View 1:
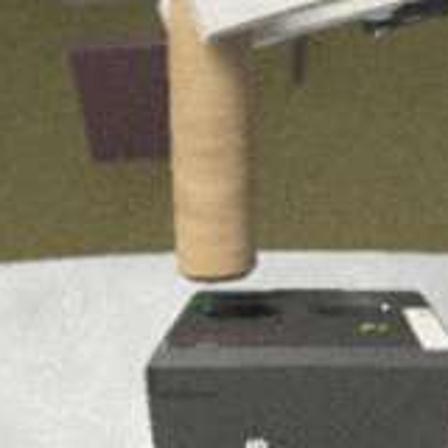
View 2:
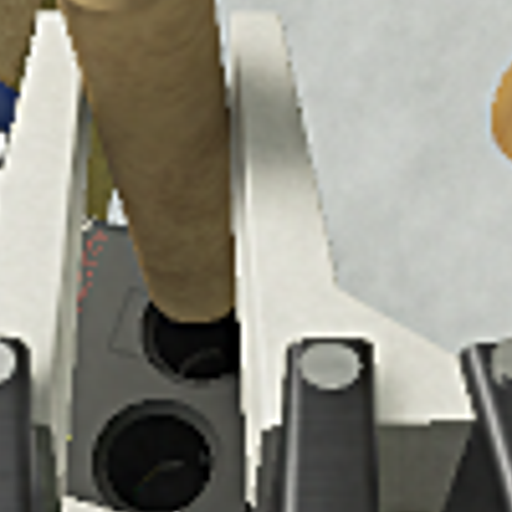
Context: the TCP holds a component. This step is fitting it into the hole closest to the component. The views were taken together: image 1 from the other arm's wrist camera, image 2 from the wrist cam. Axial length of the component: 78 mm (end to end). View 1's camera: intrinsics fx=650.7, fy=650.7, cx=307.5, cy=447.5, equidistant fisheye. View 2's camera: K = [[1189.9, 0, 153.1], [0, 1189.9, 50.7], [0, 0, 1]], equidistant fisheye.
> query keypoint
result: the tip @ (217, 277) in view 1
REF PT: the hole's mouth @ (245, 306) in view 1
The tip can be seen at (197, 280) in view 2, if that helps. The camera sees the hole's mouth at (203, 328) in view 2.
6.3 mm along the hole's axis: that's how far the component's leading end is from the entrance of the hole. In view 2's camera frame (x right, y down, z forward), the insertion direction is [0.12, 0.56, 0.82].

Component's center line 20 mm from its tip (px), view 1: (214, 170)
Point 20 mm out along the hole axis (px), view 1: (242, 203)
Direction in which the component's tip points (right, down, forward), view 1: [0.00, 0.89, 0.46]
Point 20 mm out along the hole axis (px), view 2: (191, 275)
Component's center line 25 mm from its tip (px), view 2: (181, 203)
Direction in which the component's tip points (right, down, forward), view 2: [0.12, 0.56, 0.82]
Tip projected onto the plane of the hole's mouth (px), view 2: (201, 296)
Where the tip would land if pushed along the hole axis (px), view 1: (219, 309)

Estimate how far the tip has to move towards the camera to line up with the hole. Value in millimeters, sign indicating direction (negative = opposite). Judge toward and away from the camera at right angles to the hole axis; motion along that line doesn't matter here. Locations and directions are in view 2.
5.1

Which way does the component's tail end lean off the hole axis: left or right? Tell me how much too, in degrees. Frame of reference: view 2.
0 degrees
